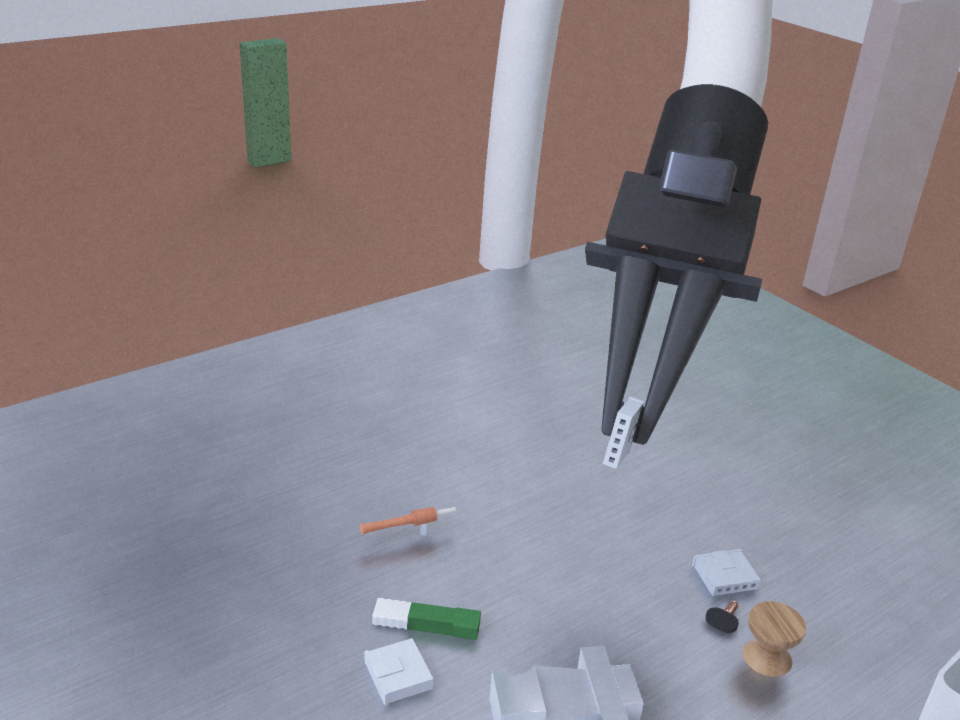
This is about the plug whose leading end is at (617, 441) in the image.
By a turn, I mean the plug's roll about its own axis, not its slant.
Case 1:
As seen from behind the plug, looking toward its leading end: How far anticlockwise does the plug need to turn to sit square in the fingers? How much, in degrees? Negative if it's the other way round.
-4.1
